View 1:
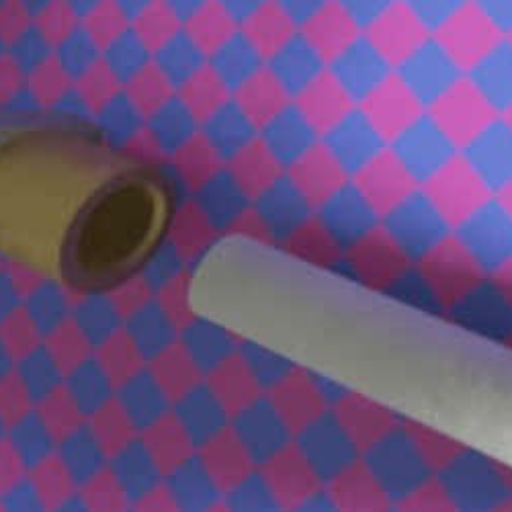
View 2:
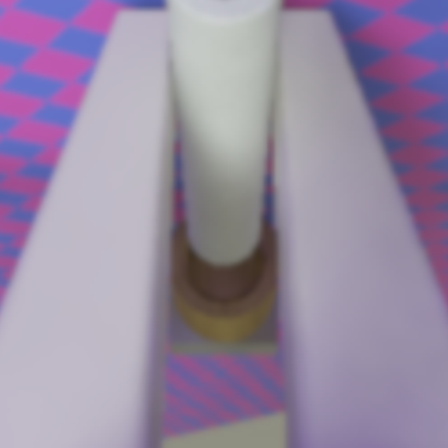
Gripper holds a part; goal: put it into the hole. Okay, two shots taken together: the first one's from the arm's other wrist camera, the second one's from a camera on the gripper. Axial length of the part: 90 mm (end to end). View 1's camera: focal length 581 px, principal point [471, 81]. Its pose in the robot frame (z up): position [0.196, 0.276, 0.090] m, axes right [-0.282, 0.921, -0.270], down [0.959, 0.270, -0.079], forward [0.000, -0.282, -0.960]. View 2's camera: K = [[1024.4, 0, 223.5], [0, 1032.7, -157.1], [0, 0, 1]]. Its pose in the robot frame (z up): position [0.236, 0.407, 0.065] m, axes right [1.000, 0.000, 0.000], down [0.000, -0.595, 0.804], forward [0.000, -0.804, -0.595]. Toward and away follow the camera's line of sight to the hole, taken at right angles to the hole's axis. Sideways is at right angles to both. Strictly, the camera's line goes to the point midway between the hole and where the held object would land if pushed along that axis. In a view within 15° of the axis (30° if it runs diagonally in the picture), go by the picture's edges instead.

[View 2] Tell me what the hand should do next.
It's lined up and straight, so slide it straight in.
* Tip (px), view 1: [220, 273]
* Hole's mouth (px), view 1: [124, 229]
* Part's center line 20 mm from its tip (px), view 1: [330, 322]
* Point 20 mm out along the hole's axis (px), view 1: [220, 273]
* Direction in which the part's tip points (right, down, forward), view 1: [-0.92, -0.27, 0.28]
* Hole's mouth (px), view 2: [223, 257]
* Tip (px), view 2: [223, 226]
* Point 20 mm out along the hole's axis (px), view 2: [223, 226]
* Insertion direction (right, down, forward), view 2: [0.00, 0.59, 0.80]
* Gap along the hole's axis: 20.1 mm
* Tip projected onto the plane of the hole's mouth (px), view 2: [223, 258]
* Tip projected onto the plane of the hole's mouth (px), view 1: [123, 229]
